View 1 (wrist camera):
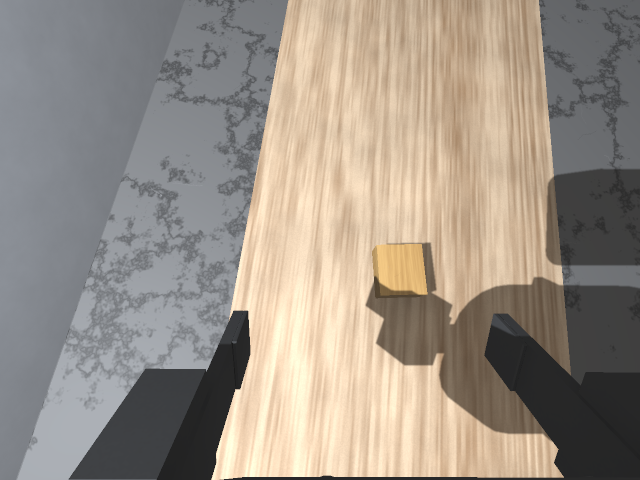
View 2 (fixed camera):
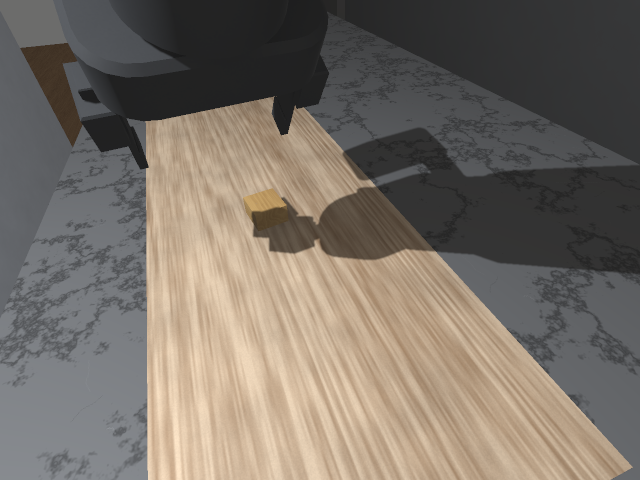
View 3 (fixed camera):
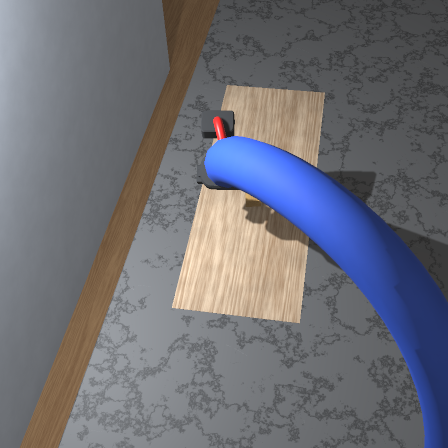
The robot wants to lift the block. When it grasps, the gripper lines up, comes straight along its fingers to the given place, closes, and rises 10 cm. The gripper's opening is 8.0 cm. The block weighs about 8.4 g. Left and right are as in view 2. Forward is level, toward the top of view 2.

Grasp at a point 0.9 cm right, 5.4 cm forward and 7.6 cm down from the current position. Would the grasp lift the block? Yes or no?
No
